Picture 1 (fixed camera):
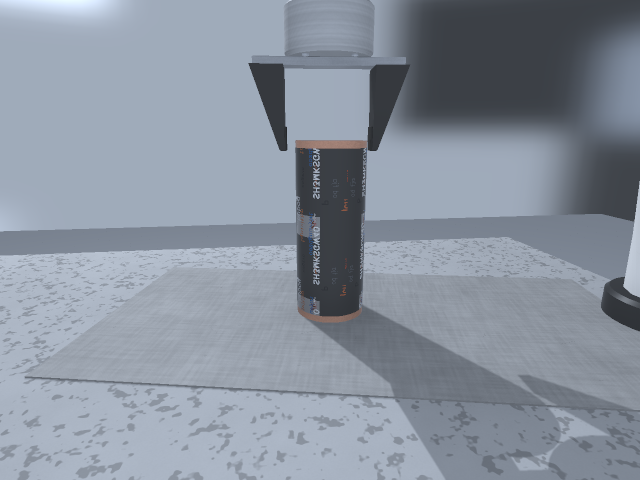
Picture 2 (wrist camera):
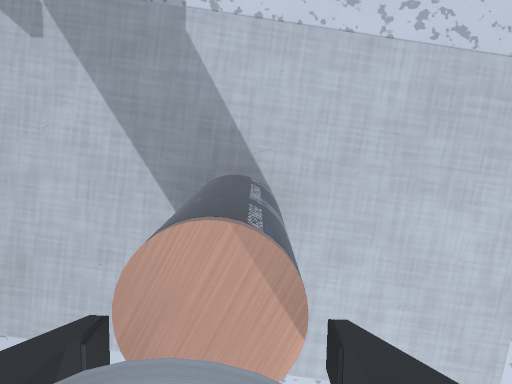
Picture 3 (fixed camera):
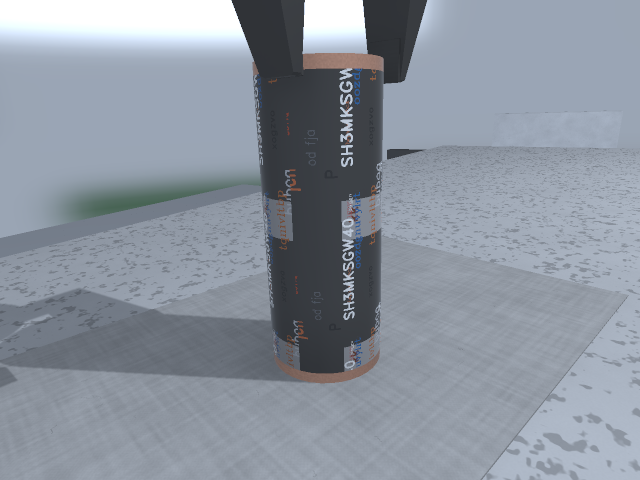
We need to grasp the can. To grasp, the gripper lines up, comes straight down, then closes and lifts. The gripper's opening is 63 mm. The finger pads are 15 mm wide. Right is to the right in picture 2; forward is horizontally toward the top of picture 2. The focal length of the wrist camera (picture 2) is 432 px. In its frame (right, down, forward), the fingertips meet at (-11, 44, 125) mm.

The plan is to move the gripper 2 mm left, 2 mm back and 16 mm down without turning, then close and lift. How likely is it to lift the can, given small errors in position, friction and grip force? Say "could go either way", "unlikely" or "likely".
likely

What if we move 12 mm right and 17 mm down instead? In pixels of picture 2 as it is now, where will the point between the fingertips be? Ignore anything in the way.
(260, 317)

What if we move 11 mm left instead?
(181, 342)

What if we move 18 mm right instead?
(279, 342)

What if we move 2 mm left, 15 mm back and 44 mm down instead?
(222, 324)
